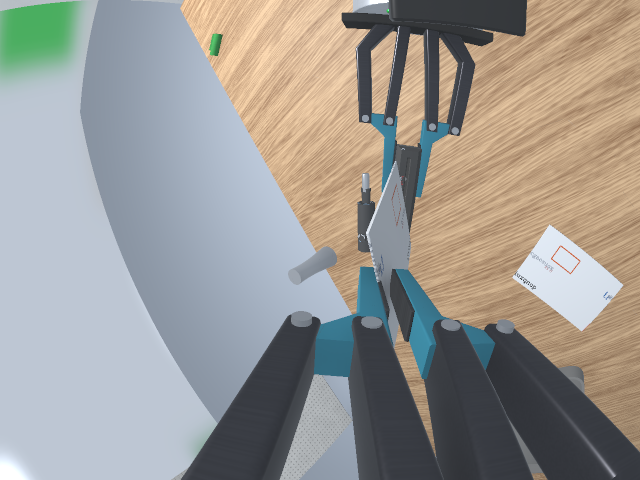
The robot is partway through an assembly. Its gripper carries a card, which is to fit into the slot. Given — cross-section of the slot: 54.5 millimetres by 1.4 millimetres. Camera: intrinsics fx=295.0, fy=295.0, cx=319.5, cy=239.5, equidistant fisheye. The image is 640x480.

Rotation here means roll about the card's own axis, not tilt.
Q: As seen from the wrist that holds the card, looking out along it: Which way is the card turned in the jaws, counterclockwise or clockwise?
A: counterclockwise
